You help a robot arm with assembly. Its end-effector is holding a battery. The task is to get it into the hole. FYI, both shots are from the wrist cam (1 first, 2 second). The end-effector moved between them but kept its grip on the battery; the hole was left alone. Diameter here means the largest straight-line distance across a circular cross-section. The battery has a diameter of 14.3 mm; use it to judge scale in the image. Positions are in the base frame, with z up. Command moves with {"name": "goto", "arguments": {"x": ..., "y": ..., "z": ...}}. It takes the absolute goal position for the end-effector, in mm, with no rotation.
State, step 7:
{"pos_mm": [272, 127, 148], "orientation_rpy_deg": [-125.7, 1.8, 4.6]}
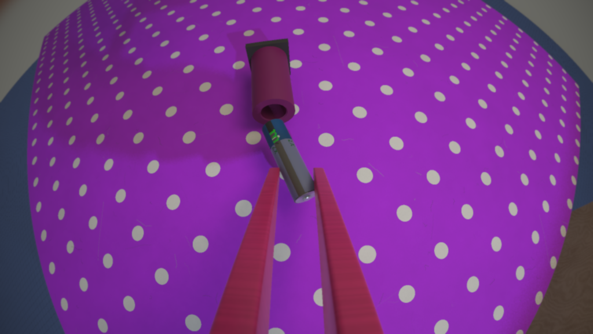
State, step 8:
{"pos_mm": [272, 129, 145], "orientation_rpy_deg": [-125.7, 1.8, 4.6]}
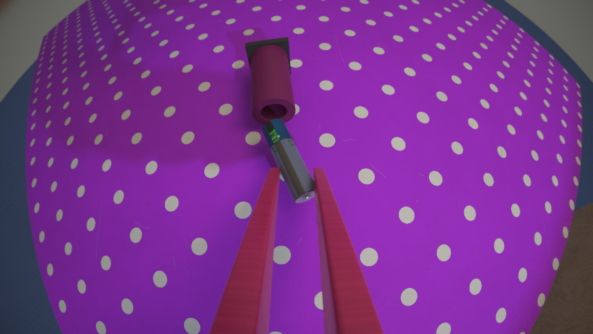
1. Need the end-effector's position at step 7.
[272, 127, 148]
